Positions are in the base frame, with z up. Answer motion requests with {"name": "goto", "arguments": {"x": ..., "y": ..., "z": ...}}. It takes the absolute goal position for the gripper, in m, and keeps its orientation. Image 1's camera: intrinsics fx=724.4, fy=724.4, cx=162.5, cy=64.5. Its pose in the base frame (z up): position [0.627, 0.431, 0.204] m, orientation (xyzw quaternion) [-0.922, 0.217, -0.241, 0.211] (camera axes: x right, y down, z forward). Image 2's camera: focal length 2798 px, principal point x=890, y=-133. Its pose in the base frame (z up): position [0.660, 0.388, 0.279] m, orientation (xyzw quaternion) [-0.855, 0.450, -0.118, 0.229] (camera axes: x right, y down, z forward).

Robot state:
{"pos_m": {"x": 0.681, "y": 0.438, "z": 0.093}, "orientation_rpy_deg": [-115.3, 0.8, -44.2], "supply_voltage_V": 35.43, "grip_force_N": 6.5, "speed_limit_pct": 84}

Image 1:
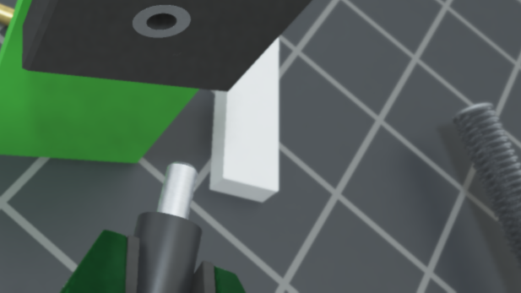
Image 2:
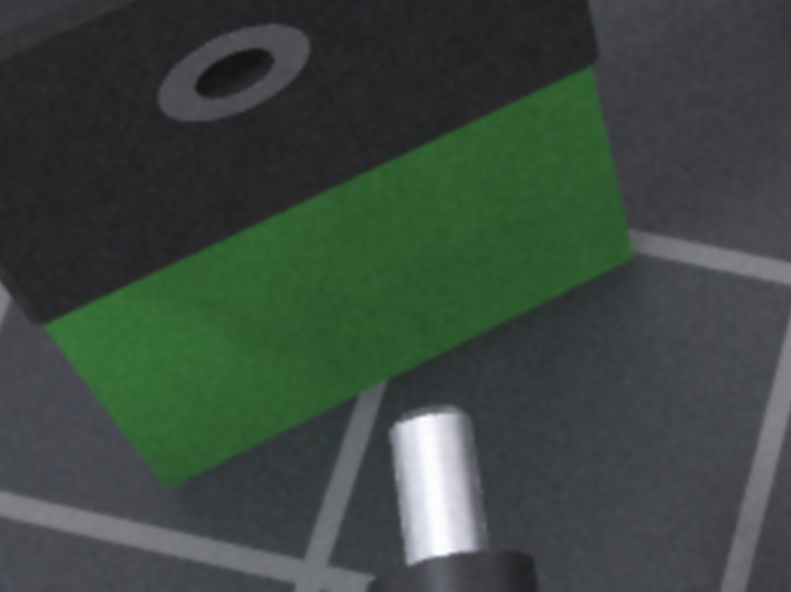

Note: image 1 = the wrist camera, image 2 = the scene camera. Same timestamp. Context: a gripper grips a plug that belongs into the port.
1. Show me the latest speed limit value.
84%
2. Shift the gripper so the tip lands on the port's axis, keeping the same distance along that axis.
{"name": "goto", "arguments": {"x": 0.679, "y": 0.439, "z": 0.095}}
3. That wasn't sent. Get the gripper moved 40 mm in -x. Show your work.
Now at {"x": 0.681, "y": 0.438, "z": 0.093}
Move by {"x": -0.040, "y": 0.000, "z": 0.000}
x: 0.681 - 0.040 = 0.641
y: 0.438 + 0.000 = 0.438
z: 0.093 + 0.000 = 0.093
Final answer: {"name": "goto", "arguments": {"x": 0.641, "y": 0.438, "z": 0.093}}
